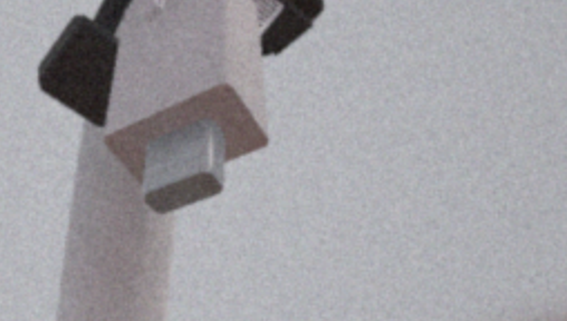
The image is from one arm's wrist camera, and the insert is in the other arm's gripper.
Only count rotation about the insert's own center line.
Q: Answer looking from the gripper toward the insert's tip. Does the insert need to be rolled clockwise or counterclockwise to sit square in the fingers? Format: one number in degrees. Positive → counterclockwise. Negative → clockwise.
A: -18
